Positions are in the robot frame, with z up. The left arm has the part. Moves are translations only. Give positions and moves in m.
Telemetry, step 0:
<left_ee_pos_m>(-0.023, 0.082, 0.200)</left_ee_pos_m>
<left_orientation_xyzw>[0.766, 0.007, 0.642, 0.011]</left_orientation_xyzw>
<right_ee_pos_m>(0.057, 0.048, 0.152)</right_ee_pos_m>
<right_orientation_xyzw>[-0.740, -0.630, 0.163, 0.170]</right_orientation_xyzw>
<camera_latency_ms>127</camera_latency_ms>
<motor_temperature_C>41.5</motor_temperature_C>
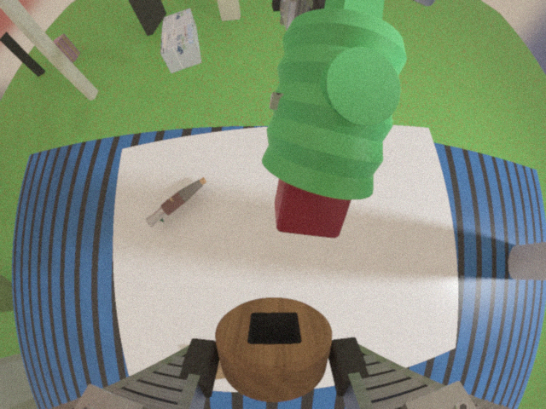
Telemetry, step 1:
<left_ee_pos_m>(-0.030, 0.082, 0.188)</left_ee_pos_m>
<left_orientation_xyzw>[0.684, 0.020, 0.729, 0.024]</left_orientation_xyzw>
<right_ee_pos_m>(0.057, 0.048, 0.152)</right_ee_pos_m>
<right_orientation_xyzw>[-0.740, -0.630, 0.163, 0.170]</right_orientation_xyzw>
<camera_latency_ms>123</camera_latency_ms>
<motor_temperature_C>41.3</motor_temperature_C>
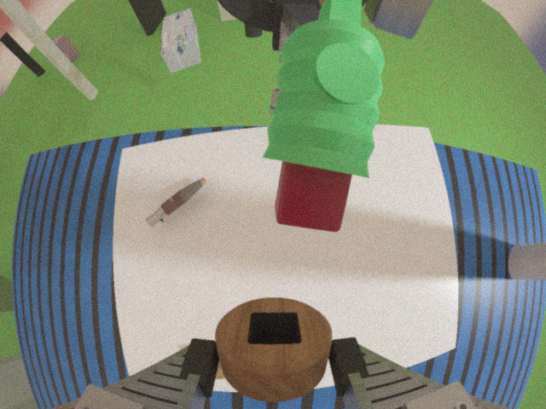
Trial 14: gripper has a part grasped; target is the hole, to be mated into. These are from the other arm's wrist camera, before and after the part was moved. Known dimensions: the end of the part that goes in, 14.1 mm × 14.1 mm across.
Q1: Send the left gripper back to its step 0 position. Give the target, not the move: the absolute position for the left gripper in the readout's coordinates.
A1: (-0.023, 0.082, 0.200)
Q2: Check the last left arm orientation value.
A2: [0.684, 0.020, 0.729, 0.024]
